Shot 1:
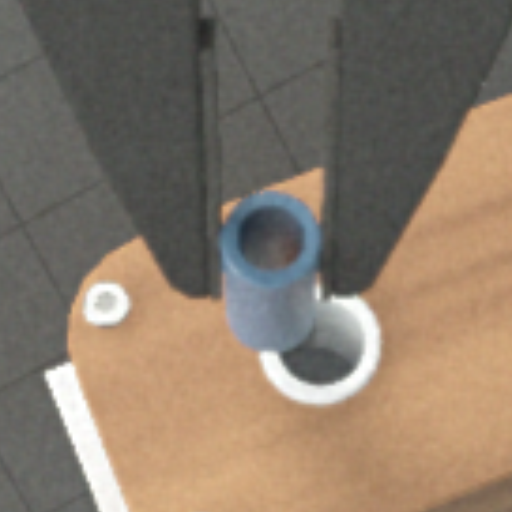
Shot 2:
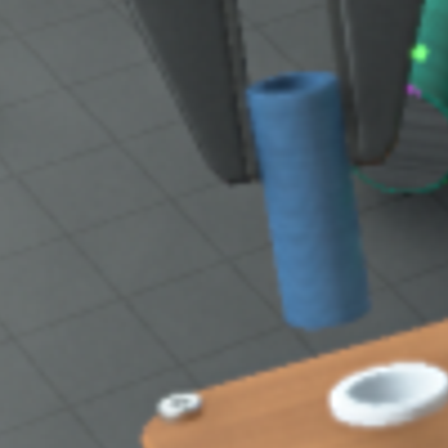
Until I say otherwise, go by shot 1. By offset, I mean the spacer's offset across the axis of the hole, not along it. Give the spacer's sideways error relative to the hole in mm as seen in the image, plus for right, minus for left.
-4.8 mm
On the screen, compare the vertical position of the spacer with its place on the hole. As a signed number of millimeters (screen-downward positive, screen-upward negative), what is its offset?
-1.0 mm
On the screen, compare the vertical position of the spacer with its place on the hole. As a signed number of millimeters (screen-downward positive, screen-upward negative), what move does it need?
+1.0 mm
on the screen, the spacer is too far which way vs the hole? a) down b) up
b
